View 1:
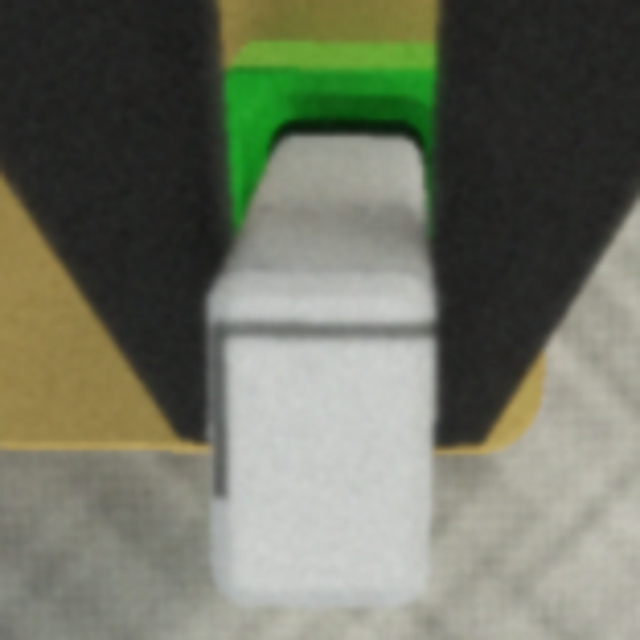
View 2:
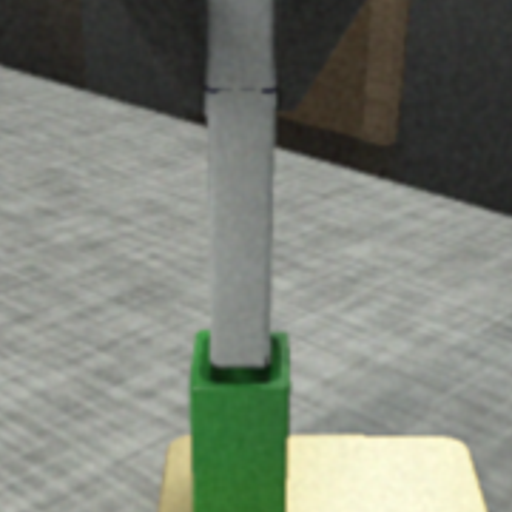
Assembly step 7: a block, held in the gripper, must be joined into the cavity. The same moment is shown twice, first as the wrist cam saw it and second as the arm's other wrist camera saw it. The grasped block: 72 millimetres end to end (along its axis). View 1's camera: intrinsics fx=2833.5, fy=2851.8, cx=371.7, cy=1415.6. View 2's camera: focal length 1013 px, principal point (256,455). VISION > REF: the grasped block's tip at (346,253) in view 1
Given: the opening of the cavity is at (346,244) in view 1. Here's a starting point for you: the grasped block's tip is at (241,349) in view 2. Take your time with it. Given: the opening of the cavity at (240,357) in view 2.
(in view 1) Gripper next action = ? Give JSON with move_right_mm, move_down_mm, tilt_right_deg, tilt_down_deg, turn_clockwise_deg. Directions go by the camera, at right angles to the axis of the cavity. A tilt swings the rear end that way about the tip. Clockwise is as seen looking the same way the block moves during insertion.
{"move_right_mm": 0.0, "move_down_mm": -0.4, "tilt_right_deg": 0, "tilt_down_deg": 0, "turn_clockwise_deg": 0}
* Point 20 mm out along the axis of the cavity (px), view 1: (341,285)
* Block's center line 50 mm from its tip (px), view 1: (330,370)
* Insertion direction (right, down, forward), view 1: [0.01, -0.48, 0.88]
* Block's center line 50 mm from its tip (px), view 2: (241,42)
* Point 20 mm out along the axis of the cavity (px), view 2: (241,247)
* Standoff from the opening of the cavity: 1.3 mm
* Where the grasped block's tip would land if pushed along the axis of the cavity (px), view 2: (241,356)
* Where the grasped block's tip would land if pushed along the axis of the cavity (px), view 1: (346,251)
